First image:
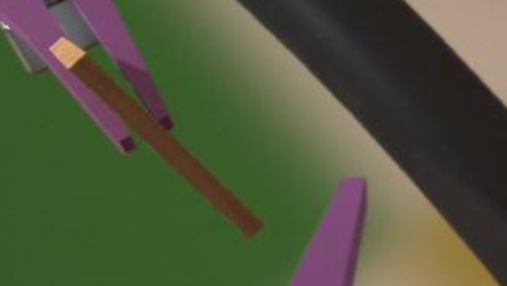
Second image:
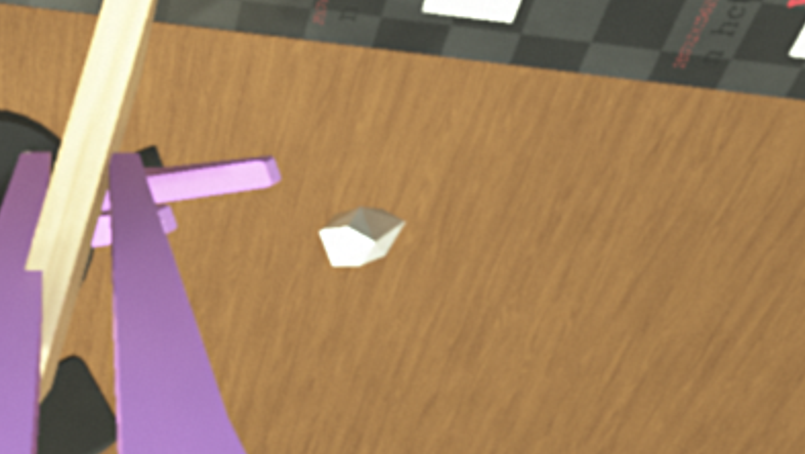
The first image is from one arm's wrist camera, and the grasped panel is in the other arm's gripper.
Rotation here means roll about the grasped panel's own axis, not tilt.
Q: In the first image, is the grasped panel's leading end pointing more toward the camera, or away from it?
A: toward
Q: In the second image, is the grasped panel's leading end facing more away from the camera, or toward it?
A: away
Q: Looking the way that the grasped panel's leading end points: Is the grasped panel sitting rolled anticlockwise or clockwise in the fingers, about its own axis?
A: clockwise
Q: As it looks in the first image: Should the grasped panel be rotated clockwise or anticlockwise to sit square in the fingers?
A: clockwise
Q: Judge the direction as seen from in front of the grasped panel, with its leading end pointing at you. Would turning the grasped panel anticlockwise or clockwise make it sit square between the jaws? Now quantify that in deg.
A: clockwise, 16°
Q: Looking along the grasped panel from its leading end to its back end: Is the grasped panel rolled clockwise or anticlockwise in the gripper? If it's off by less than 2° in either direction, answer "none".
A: anticlockwise
